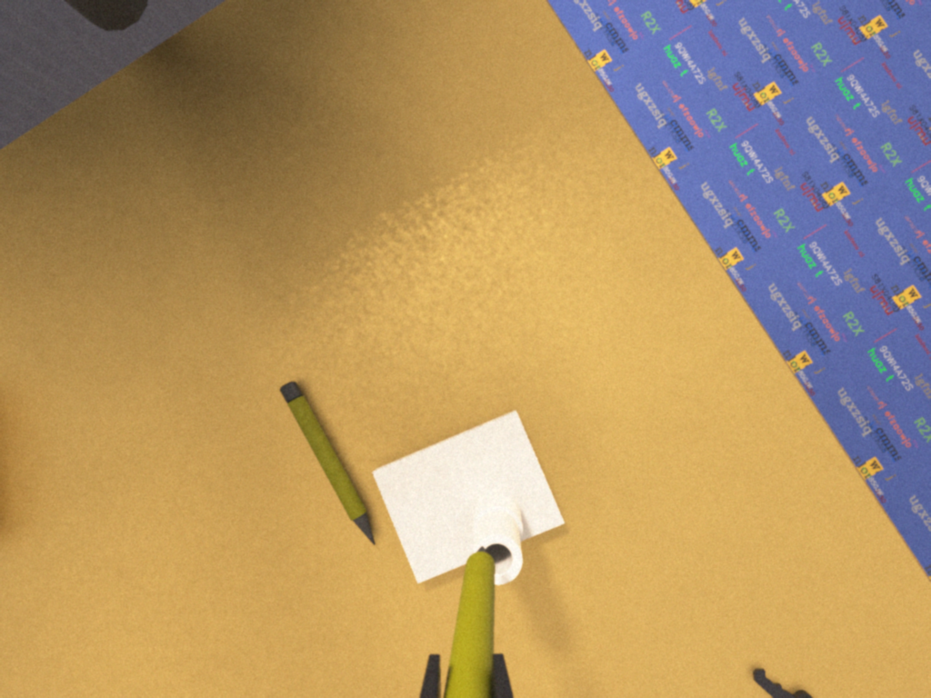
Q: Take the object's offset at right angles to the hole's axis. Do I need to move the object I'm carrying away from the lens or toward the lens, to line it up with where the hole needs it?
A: I need to move it away from the lens.

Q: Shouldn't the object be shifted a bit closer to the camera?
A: No

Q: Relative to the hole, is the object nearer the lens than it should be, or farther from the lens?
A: Nearer

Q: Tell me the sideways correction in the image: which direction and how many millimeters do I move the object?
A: Right, 6.2 mm

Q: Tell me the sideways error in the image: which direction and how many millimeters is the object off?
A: Left, 6.2 mm
